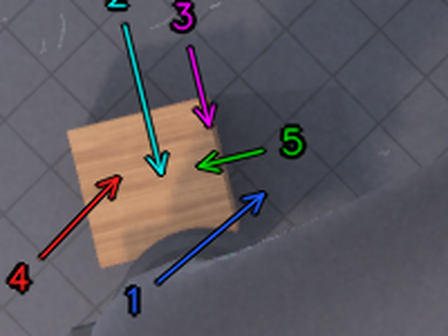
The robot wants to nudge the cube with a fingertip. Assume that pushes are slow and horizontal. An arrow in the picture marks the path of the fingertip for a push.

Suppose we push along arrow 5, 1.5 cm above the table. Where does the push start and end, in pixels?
From (262, 150) to (199, 166)

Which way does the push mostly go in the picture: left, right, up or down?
left

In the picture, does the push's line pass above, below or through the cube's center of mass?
Through it

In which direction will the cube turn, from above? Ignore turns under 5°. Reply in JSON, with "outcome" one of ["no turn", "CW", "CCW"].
{"outcome": "no turn"}
